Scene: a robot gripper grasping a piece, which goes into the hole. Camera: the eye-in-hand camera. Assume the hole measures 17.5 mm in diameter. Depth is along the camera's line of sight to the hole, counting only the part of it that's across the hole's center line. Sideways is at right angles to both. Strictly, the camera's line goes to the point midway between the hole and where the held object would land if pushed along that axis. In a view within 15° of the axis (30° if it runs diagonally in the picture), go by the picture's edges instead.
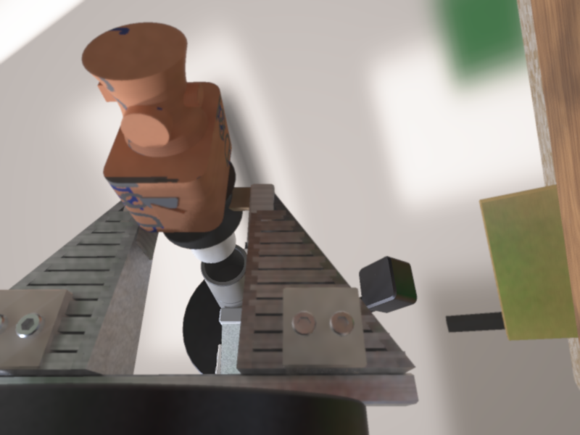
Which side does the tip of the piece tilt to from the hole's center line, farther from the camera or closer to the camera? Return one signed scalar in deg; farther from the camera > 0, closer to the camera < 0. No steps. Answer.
0
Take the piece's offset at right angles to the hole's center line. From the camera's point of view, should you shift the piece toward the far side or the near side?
The far side
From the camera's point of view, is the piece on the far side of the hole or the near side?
The near side
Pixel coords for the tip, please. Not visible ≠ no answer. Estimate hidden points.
(214, 243)
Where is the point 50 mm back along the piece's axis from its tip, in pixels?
(175, 147)
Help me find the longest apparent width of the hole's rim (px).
41 px
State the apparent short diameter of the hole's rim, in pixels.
35 px
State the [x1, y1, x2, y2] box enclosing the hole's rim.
[204, 245, 244, 281]
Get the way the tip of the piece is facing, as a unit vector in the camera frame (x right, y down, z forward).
[0.01, 0.55, 0.84]
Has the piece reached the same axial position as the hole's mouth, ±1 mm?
no
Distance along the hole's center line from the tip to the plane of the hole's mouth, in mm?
24.0 mm
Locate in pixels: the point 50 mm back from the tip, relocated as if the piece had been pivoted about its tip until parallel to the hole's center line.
(175, 148)
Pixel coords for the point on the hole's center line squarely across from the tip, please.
(213, 236)
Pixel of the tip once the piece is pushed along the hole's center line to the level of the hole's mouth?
(224, 269)
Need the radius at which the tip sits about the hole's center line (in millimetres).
3.1 mm
